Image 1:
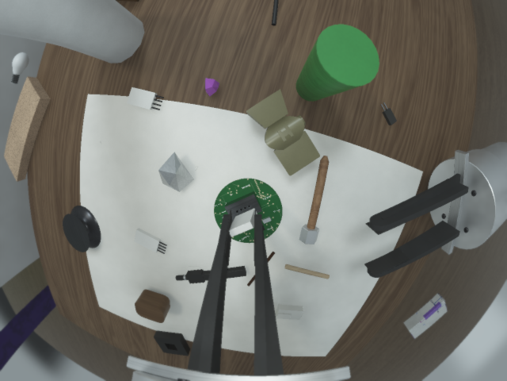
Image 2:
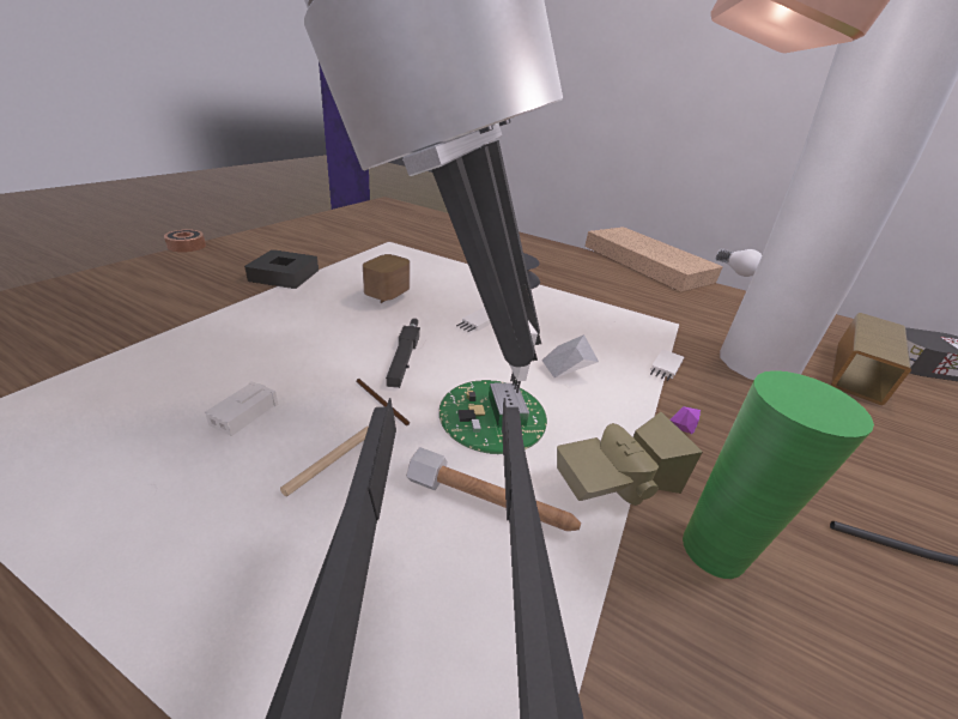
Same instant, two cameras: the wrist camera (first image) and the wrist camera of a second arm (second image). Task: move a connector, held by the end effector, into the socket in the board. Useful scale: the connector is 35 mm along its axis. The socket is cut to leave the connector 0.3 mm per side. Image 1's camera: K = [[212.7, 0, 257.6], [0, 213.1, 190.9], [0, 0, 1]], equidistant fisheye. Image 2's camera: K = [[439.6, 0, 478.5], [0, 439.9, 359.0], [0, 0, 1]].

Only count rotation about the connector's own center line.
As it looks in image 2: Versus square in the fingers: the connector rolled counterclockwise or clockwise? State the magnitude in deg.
26° counterclockwise
